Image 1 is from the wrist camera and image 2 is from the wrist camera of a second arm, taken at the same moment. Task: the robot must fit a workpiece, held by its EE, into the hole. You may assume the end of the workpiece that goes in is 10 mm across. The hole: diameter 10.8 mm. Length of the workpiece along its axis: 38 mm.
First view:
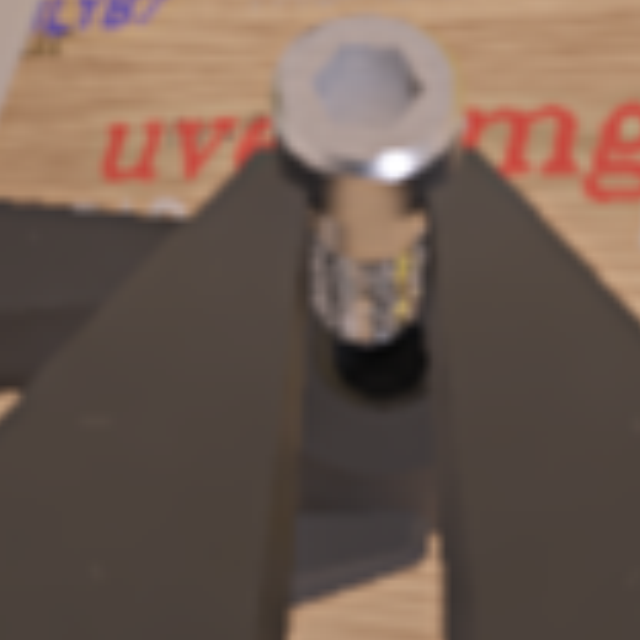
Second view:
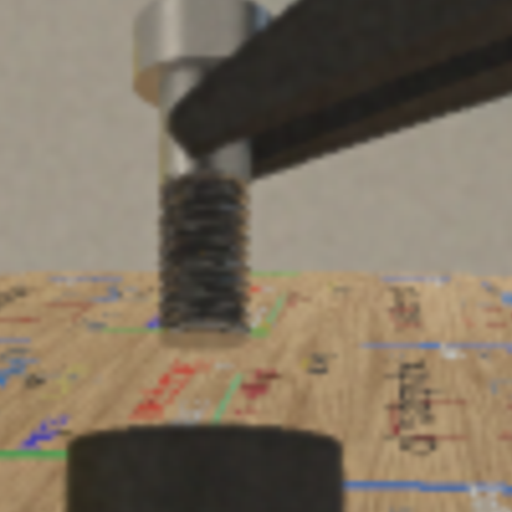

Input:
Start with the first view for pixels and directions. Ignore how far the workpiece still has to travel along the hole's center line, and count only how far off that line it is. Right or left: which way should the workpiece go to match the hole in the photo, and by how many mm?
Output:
Right, 2 mm
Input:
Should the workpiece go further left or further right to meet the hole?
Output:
right
